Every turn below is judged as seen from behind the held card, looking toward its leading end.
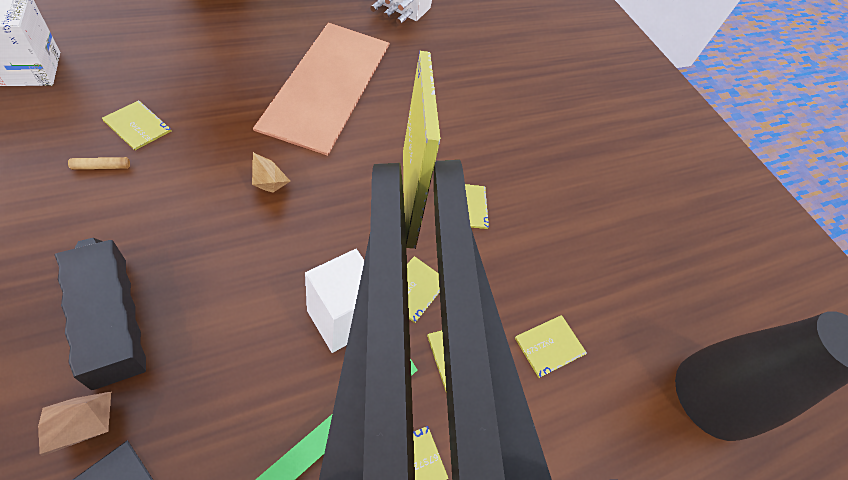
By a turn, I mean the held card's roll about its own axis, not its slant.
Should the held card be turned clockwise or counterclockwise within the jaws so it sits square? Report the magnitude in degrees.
Counterclockwise, 12°

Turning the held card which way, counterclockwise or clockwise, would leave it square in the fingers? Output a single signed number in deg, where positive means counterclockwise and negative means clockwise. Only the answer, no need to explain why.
12
